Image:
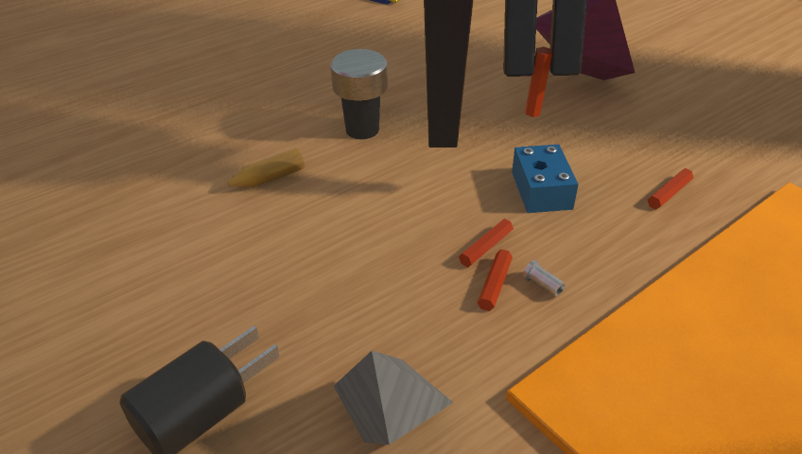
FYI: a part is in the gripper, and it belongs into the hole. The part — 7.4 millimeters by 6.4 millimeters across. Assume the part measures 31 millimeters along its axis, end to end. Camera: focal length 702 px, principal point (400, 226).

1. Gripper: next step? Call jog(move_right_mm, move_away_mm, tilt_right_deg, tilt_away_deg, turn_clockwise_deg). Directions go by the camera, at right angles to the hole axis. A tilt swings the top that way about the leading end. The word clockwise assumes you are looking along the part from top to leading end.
jog(6.6, 1.8, -3, 1, -10)
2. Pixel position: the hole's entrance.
(539, 165)
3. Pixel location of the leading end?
(532, 112)
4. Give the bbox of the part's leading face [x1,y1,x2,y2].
[525, 108, 539, 117]
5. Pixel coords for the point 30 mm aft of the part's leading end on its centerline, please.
(543, 53)
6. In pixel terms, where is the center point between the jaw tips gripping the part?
(541, 73)
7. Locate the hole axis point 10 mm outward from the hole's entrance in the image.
(542, 148)
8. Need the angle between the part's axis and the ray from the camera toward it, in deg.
57°
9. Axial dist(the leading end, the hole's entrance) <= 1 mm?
No
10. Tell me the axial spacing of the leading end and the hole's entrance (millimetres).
30 mm
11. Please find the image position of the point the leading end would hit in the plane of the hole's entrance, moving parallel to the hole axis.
(525, 165)
